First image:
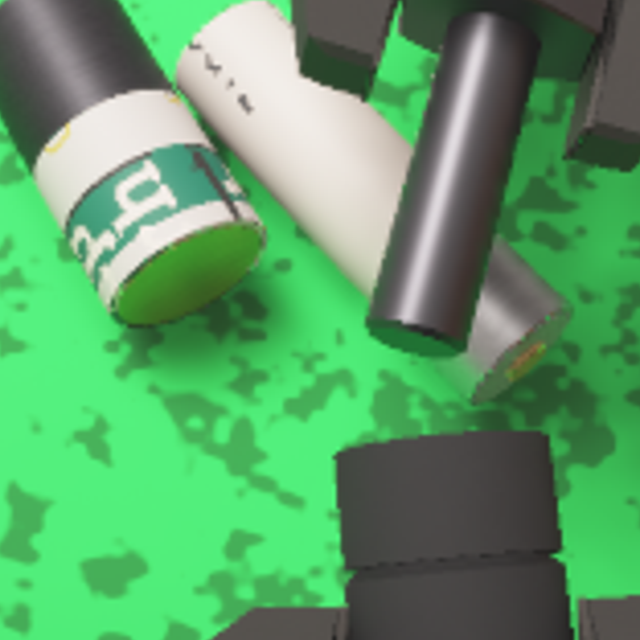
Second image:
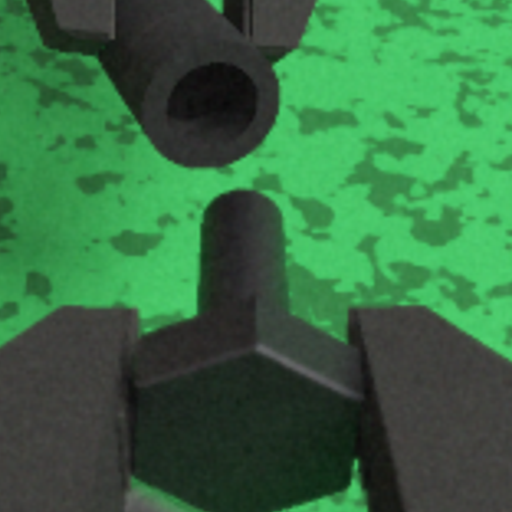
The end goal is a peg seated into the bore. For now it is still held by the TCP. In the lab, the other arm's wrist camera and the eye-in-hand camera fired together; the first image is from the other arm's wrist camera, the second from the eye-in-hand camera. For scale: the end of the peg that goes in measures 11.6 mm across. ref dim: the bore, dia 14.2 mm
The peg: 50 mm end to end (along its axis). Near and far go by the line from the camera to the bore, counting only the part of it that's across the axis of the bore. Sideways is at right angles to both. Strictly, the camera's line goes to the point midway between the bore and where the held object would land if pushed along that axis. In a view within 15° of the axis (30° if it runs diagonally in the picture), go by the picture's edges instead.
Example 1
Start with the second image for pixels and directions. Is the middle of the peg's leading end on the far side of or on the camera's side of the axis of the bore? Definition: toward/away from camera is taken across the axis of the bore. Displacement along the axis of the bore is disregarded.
far side
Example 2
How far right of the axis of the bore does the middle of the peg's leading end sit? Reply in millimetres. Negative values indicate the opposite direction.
-7
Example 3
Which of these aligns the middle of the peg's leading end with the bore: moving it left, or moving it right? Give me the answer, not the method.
right
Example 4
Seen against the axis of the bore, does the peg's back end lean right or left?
left
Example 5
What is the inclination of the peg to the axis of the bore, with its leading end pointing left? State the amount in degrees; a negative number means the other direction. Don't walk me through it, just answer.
-16.7
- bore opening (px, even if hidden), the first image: [441, 447]
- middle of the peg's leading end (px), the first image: [413, 344]
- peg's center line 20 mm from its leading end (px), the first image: [456, 182]
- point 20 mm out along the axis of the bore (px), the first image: [422, 259]
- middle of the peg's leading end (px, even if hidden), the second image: [242, 221]
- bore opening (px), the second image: [212, 106]
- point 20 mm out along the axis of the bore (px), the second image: [260, 163]
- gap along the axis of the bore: 14 mm
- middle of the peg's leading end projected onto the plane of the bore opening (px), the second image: [211, 179]
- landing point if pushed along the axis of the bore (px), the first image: [424, 463]
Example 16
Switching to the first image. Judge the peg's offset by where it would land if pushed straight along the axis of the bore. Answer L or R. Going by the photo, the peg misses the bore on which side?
L
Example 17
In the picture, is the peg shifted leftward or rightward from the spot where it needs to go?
It's shifted leftward.
